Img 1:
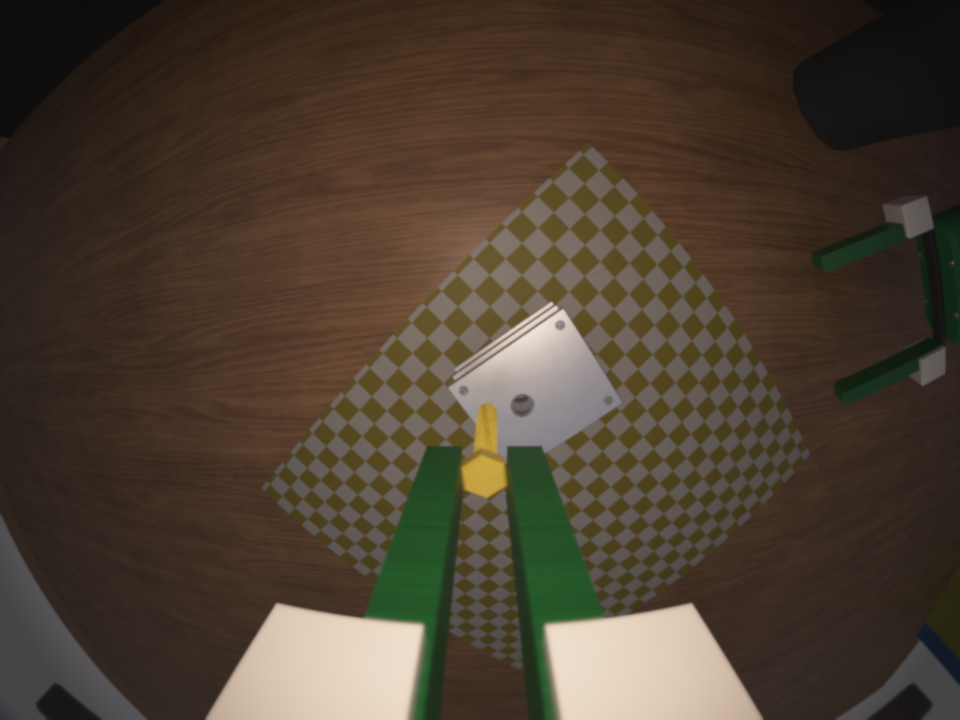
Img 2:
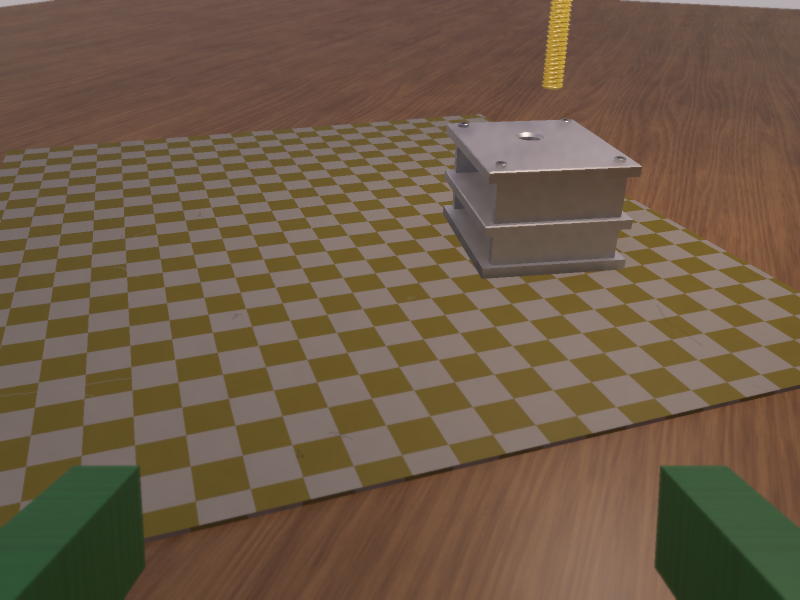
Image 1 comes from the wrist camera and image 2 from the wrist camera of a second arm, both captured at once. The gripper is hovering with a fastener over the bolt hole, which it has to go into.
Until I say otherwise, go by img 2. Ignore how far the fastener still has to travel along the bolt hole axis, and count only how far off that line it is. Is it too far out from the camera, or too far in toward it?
Too far out from the camera, 14.3 mm.

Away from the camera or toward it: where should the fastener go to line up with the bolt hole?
Toward it

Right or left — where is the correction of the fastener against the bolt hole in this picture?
Left

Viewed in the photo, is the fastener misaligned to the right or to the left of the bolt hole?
Right
